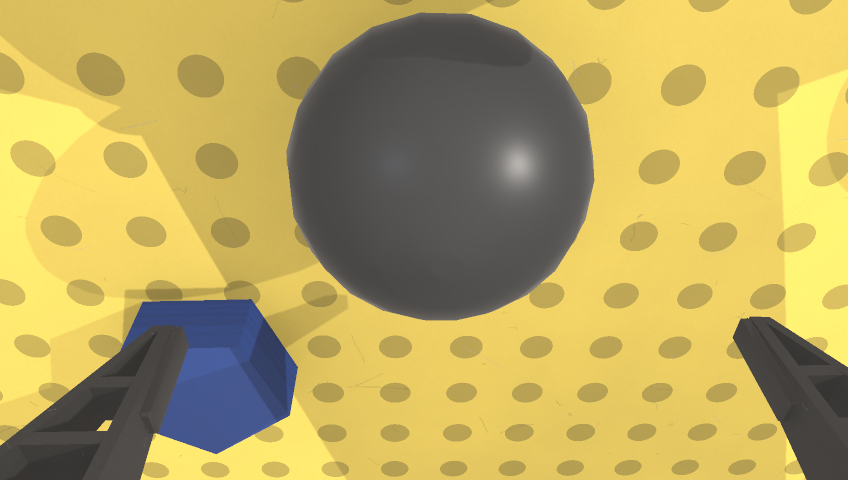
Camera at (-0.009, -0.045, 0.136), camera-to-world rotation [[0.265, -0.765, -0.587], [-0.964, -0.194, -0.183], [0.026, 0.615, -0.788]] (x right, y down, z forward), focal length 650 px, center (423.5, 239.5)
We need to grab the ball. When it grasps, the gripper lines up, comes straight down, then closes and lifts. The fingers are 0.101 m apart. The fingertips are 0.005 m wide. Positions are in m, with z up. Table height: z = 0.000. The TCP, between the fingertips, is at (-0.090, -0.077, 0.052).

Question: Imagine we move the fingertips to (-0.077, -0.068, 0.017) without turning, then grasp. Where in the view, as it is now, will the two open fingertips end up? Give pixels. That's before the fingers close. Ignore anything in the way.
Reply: (186, 162) and (663, 158)

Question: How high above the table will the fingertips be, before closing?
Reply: 0.017 m

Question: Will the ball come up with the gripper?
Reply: Yes

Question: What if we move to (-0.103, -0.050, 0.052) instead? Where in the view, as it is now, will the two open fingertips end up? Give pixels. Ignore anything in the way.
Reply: (33, 357) and (574, 348)

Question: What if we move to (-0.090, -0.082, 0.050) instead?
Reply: (218, 330) and (754, 322)
